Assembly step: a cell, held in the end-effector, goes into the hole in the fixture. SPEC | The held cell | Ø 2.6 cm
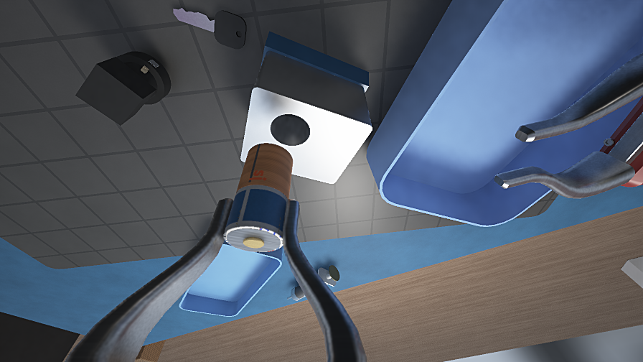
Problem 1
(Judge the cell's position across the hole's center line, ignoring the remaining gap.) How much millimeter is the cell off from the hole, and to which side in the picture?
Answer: 8.9 mm to the left

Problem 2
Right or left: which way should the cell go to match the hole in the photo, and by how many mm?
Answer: Right, 8.9 mm
